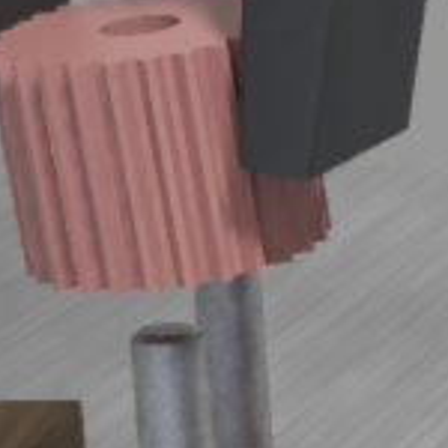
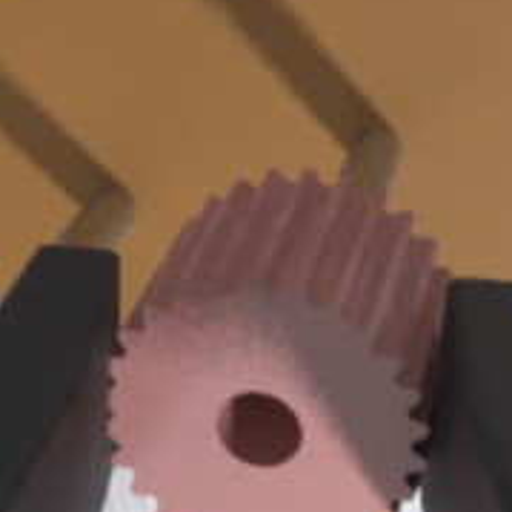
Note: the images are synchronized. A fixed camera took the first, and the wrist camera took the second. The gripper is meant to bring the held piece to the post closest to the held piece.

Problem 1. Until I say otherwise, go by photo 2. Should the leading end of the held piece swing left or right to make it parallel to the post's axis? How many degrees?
left, 0.9°
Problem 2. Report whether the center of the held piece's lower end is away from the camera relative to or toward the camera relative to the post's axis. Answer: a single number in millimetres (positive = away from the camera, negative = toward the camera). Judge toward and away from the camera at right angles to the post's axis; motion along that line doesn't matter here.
-3.0
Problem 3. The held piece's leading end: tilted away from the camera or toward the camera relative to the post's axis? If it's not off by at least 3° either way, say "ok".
toward
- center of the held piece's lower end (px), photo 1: (180, 247)
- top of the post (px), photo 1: (166, 329)
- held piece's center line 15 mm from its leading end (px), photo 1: (144, 52)
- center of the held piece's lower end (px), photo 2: (308, 308)
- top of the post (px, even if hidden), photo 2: (316, 318)
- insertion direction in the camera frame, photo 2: [0.19, -0.46, 0.87]
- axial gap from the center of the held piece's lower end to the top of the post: 5.6 mm
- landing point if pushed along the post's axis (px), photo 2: (318, 281)
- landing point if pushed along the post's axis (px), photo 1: (185, 320)
